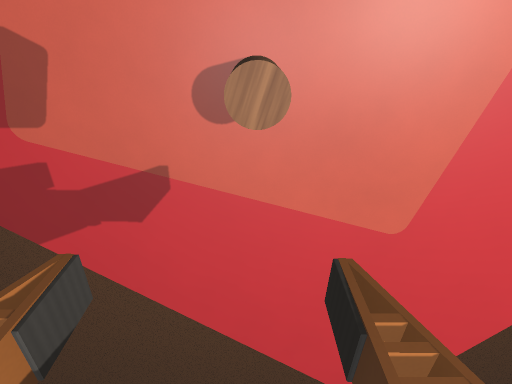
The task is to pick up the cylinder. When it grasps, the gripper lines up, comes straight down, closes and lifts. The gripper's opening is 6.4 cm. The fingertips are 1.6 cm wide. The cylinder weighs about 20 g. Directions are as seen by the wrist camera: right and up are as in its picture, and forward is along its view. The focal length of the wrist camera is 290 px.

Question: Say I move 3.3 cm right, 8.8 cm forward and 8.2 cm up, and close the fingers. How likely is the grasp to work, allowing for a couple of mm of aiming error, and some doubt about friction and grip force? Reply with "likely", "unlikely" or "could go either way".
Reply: unlikely

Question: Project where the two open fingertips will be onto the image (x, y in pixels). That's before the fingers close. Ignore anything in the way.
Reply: (235, 86) and (347, 89)

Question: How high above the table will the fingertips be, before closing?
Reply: 1.3 cm
